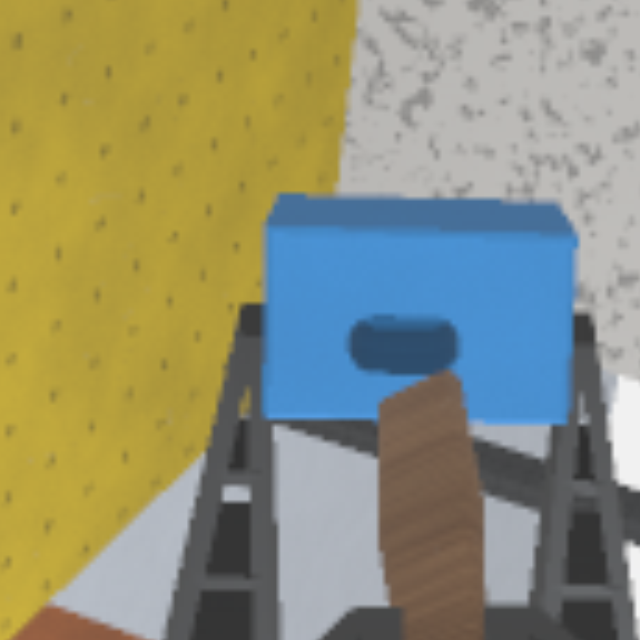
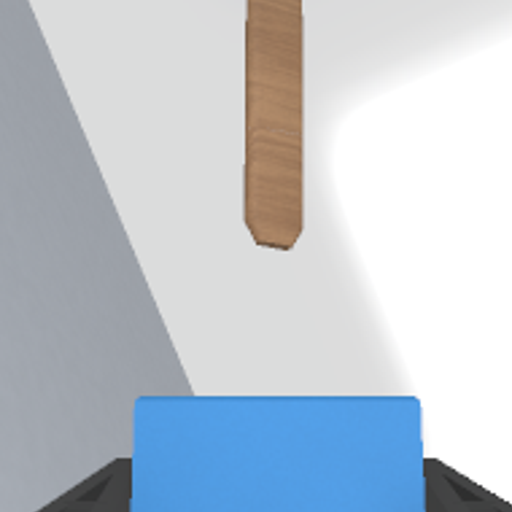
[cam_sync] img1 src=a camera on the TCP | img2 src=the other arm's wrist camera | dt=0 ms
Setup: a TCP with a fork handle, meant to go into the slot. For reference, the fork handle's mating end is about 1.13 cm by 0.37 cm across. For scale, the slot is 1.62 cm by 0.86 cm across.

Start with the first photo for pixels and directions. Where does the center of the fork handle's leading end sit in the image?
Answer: (419, 390)
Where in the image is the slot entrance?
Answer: (403, 345)
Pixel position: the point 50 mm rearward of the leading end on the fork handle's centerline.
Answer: (428, 493)
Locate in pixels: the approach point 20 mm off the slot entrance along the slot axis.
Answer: (404, 374)
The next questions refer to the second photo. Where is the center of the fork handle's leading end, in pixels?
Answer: (274, 245)
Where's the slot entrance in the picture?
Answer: (264, 409)
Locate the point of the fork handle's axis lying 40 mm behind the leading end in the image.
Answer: (274, 41)
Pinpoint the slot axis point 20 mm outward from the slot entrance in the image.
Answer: (263, 295)
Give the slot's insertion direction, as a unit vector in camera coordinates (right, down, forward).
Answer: [0.00, 0.98, -0.22]
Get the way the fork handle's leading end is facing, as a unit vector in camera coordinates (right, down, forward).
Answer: [-0.01, 0.97, -0.23]
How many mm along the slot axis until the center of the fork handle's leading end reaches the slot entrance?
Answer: 29.0 mm
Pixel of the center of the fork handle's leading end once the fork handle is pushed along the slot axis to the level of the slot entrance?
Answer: (274, 408)
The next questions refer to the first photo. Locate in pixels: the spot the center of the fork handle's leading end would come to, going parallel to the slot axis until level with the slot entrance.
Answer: (416, 346)
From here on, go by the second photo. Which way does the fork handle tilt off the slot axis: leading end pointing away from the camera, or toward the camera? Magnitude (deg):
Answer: 0°
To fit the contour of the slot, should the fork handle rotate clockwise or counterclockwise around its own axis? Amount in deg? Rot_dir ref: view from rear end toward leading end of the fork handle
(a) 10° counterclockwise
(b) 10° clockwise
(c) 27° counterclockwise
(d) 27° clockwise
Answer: d
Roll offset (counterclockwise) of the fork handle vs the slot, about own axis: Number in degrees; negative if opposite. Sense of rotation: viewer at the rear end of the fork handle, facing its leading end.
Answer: +27
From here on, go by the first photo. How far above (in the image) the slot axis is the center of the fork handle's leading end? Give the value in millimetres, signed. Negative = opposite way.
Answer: -0.1
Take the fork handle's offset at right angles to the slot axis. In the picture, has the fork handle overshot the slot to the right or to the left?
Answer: It has overshot to the right.
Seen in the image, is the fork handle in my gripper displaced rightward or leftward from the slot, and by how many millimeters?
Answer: Rightward, 1.8 mm
